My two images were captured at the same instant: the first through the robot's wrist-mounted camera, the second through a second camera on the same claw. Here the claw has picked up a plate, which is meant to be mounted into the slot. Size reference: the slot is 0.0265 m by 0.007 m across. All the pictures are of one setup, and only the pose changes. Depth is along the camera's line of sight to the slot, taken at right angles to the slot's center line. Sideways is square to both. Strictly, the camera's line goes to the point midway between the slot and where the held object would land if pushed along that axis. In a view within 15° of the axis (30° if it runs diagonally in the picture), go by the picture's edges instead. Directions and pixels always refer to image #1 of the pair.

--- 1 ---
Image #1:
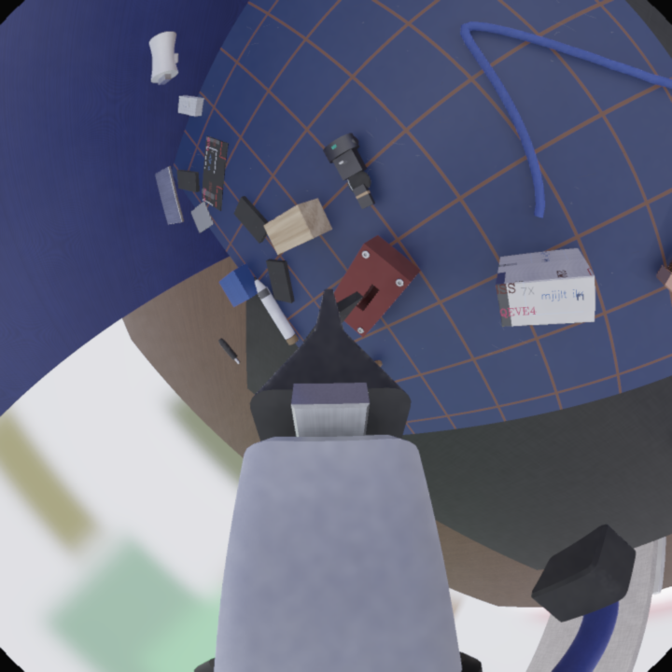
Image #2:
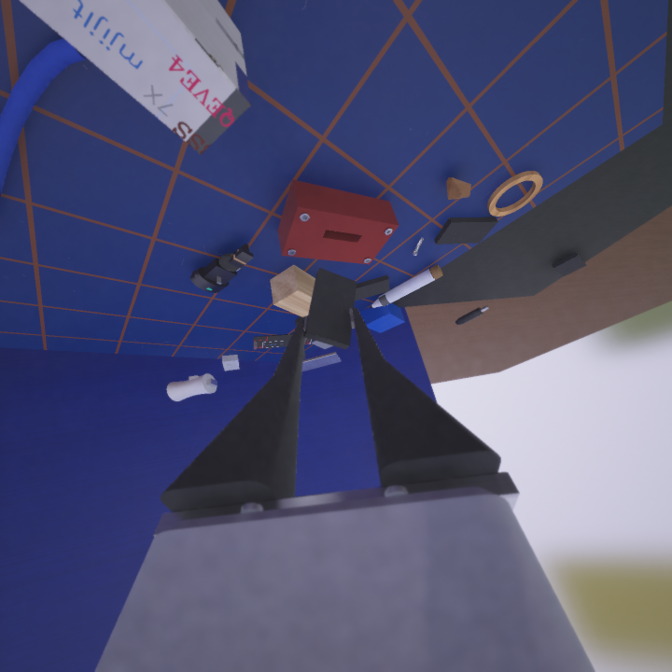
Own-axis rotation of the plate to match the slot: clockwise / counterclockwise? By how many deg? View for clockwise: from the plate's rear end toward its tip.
0°
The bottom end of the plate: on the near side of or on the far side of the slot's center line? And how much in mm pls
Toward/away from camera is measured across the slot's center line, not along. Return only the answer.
10 mm to the near side
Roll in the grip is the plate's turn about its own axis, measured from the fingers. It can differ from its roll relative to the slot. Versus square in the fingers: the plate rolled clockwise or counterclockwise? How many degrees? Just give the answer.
31° clockwise
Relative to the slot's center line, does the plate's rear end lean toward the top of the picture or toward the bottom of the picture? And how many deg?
3° up
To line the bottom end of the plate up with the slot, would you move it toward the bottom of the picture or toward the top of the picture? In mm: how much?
4 mm down
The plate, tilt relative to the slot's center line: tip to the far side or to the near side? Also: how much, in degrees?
20° to the far side
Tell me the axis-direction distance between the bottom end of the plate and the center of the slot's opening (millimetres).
32

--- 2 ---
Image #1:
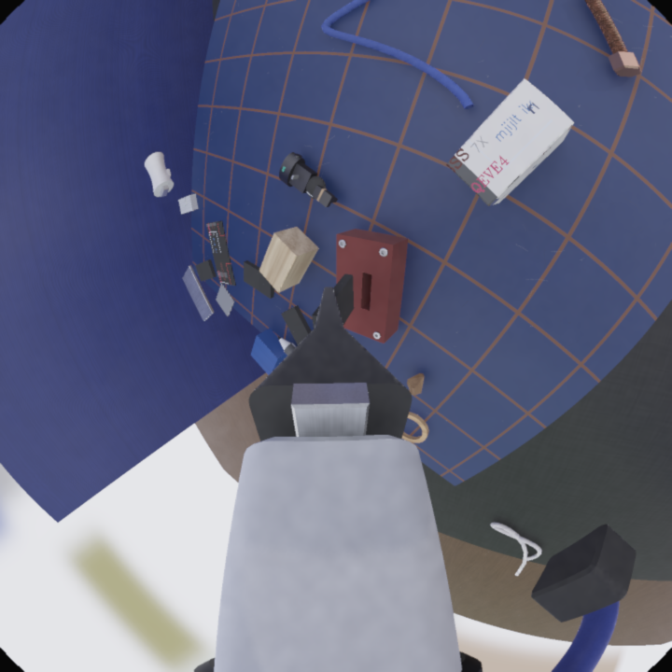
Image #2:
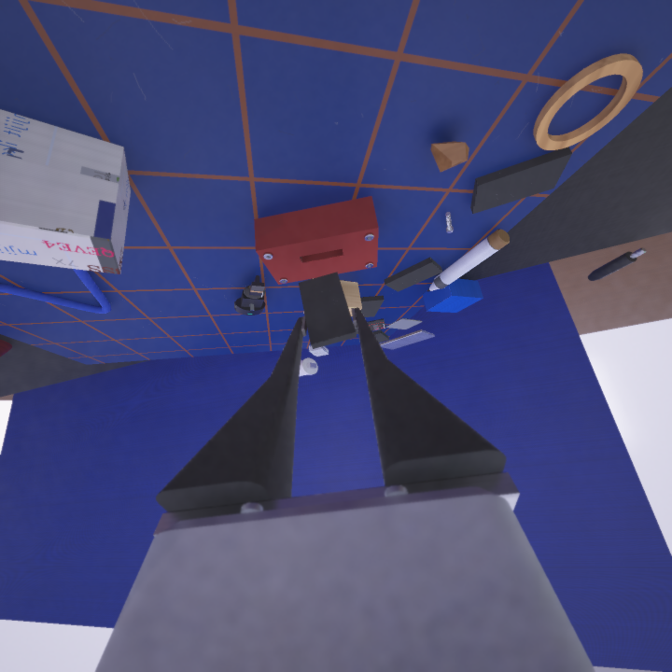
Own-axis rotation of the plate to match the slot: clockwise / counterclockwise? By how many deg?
0°
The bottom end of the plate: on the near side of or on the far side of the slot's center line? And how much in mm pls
0 mm
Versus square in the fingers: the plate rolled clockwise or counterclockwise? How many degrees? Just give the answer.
1° counterclockwise
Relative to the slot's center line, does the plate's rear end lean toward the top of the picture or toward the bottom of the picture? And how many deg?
15° down
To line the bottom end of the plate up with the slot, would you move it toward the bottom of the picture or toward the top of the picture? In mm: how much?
6 mm down
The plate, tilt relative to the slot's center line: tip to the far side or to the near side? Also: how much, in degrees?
6° to the far side
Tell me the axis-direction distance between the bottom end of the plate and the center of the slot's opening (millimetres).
14

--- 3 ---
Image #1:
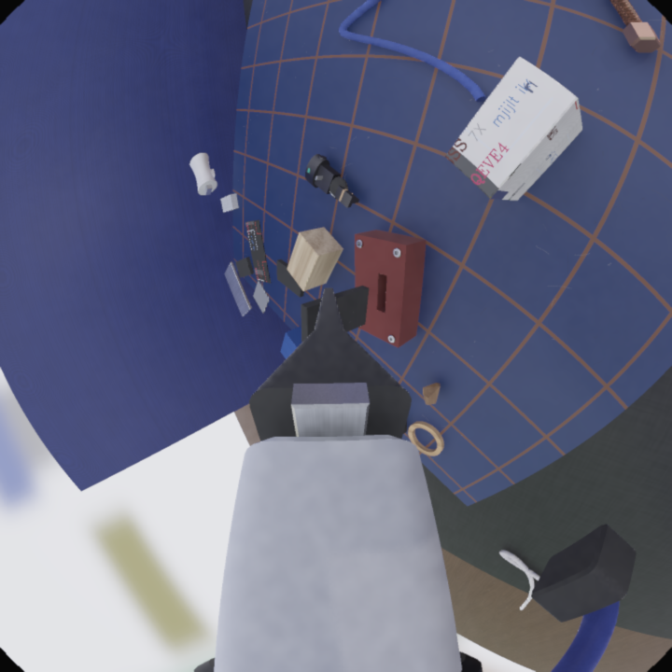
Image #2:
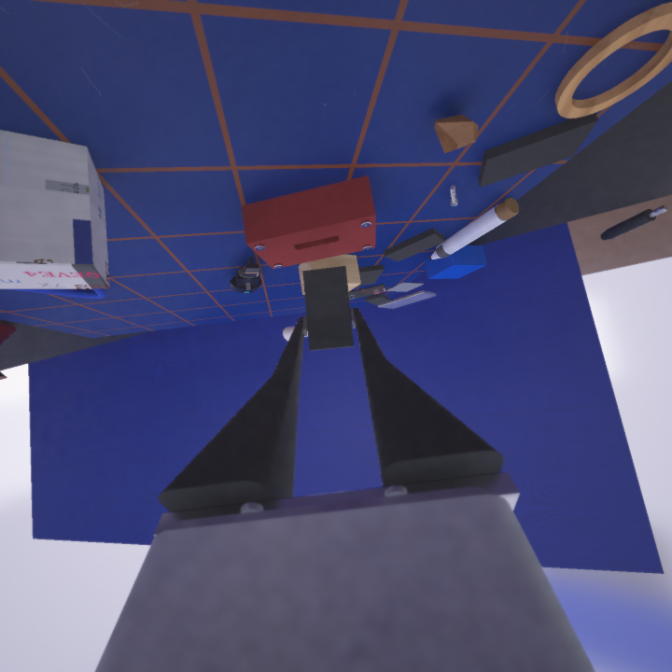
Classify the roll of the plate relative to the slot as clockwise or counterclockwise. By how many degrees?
3° clockwise
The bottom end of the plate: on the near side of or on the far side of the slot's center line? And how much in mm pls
1 mm to the far side
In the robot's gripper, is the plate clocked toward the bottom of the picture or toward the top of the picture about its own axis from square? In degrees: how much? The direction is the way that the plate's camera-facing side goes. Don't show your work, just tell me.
0°
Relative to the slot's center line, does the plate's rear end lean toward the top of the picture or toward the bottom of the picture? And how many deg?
3° up
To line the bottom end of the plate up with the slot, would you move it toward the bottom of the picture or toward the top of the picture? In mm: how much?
2 mm up
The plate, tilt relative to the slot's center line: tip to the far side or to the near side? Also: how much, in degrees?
2° to the far side
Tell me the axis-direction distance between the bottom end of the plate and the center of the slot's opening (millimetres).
17
